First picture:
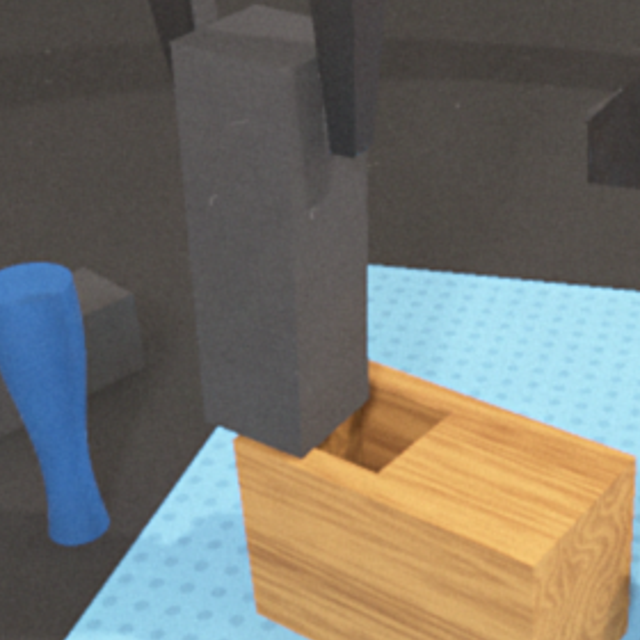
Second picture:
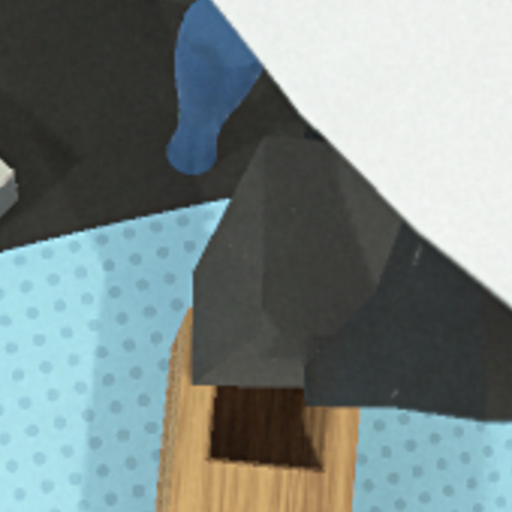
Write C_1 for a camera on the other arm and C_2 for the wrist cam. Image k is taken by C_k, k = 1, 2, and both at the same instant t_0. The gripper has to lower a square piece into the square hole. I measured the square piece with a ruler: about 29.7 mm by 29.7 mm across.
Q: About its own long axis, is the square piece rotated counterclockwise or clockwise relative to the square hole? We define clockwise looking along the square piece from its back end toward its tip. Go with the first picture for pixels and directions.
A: Counterclockwise
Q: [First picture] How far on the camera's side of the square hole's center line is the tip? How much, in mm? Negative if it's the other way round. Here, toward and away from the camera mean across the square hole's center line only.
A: -7.0
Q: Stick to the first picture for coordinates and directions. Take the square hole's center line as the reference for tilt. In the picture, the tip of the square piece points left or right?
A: left
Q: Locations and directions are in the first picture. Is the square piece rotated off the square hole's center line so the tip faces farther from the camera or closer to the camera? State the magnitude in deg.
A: Farther, 3°
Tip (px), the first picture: [288, 410]
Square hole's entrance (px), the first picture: [366, 421]
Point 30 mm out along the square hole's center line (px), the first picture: [359, 320]
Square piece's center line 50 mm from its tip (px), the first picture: [280, 240]
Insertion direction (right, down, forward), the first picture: [0.00, 0.87, 0.50]
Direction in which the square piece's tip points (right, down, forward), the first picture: [-0.06, 0.85, 0.53]
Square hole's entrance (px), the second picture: [272, 405]
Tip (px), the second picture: [248, 329]
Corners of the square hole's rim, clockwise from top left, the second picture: [220, 342], [333, 356], [323, 469], [209, 457]
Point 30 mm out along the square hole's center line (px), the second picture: [298, 390]
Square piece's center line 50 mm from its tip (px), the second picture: [289, 296]
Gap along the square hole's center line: 1.2 mm
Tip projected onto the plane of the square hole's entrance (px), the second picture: [248, 330]
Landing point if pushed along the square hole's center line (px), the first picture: [288, 414]
